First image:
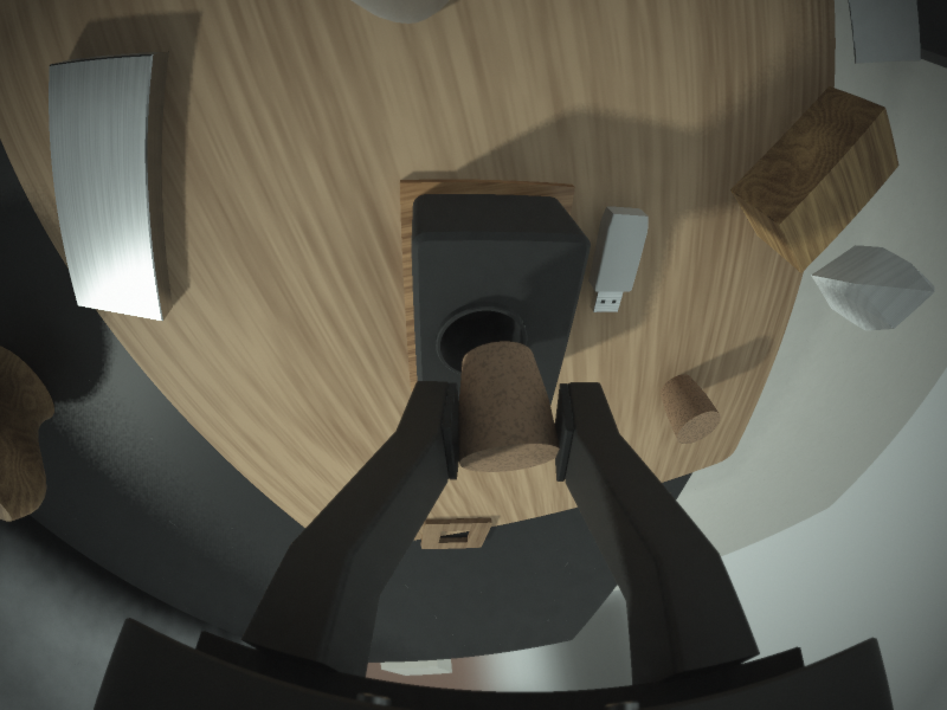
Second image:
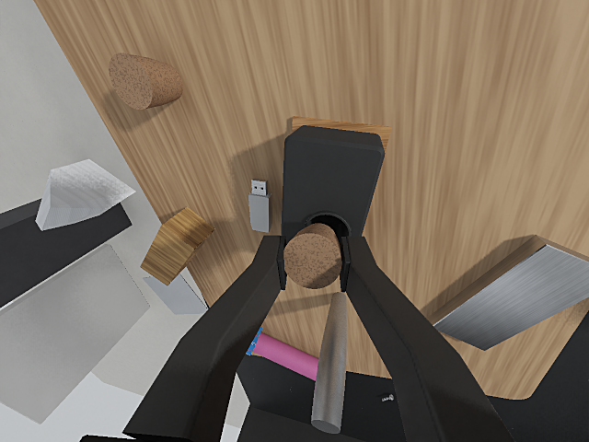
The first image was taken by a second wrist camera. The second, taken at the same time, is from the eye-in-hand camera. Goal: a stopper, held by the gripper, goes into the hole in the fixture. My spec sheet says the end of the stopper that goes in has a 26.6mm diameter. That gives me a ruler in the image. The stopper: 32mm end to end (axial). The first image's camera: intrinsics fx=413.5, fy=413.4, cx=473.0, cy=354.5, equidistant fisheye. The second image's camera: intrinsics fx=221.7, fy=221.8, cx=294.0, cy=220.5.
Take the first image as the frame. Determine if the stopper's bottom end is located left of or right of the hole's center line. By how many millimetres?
Right, 4 mm
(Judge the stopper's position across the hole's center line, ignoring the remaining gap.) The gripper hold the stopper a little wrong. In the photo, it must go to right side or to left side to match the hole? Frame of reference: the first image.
Left side
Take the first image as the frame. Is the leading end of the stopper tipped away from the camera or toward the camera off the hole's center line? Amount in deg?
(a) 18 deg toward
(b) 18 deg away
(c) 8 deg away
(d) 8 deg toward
a
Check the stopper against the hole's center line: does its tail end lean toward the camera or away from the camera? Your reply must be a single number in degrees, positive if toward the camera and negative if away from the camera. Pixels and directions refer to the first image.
-18
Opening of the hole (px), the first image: (482, 344)
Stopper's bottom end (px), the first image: (497, 360)
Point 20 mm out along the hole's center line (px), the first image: (491, 389)
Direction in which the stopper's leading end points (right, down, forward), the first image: [-0.08, -0.87, 0.49]
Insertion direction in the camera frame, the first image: [-0.11, -0.67, 0.74]
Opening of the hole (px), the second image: (326, 233)
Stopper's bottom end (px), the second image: (318, 240)
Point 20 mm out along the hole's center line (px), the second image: (322, 253)
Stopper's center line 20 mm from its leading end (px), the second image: (314, 252)
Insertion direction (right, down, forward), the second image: [0.25, -0.52, 0.82]
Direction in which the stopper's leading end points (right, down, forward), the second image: [0.21, -0.23, 0.95]
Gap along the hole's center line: 8 mm
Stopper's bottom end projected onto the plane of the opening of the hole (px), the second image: (320, 233)
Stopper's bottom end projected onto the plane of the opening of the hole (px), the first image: (493, 342)
